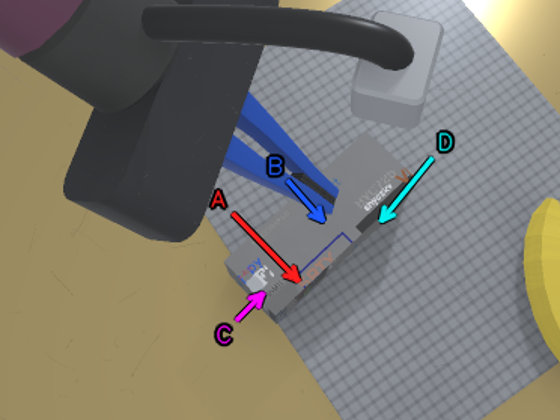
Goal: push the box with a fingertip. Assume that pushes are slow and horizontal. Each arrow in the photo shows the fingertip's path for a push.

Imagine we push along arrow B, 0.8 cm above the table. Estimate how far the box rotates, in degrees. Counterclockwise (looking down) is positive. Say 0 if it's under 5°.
-10
